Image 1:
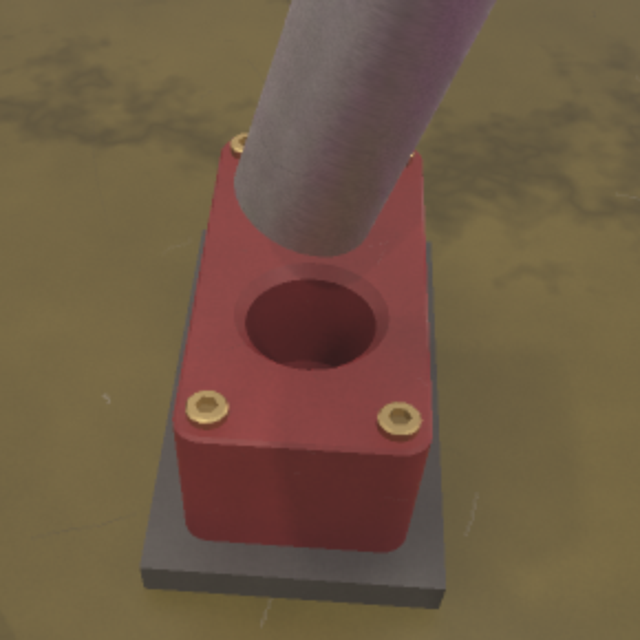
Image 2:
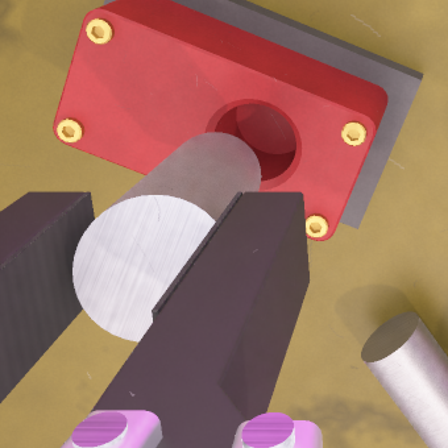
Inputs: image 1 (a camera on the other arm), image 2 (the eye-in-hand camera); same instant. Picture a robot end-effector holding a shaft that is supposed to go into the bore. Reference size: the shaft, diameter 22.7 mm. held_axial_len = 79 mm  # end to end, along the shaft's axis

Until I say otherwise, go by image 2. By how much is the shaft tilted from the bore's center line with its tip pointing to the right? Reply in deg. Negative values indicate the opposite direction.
-13
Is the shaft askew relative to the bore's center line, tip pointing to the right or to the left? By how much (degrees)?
13 degrees left
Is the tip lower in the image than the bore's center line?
yes
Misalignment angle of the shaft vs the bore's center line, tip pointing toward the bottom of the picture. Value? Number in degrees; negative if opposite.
13
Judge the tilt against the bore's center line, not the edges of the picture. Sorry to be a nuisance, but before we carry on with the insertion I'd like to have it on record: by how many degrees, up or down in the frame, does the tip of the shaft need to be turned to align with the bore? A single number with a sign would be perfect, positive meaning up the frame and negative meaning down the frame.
+13°
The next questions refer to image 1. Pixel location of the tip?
(304, 199)
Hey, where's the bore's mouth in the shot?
(311, 313)
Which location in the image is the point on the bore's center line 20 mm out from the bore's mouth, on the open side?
(318, 211)
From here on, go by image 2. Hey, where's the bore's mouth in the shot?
(253, 145)
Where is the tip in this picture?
(214, 177)
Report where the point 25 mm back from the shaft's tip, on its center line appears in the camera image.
(201, 197)
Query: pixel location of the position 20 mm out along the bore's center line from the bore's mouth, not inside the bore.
(229, 174)
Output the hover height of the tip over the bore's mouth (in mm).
19.7
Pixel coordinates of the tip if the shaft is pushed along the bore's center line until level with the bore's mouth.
(238, 148)
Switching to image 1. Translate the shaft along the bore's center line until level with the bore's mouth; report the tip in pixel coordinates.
(299, 299)
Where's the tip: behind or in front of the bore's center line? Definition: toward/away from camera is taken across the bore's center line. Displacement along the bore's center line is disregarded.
behind
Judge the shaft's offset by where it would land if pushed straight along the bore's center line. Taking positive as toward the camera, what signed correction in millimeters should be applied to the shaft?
+3.5 mm
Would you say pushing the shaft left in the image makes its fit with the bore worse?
Yes
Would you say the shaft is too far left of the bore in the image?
Yes
